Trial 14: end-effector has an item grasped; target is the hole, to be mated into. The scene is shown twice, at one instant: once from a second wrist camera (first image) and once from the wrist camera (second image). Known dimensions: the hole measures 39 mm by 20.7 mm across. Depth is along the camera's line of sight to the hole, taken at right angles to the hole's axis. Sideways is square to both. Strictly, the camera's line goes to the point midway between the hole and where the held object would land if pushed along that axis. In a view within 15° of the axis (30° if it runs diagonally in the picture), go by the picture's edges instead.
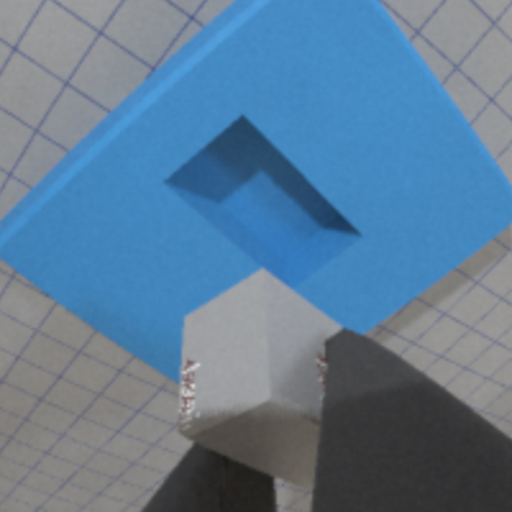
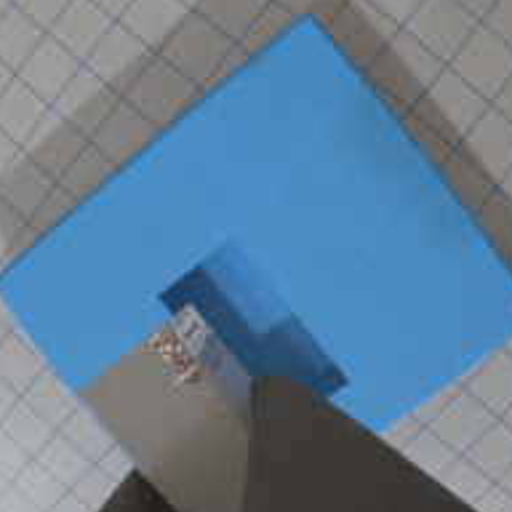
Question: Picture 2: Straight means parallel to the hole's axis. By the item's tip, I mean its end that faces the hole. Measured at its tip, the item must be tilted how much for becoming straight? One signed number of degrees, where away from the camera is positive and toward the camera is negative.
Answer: -9°
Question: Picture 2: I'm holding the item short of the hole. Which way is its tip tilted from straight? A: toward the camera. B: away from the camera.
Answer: B
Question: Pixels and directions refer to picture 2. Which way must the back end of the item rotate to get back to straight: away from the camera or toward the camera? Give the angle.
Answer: Away from the camera, 9°
